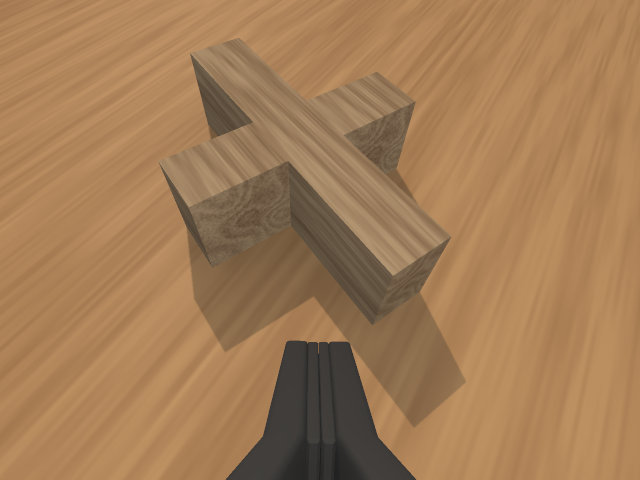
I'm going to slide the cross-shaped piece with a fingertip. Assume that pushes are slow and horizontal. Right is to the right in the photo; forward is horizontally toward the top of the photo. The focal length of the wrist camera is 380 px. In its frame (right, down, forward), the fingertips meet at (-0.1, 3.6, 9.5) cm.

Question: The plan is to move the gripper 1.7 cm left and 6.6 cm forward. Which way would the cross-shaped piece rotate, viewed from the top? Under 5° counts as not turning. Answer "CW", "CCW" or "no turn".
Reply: CW
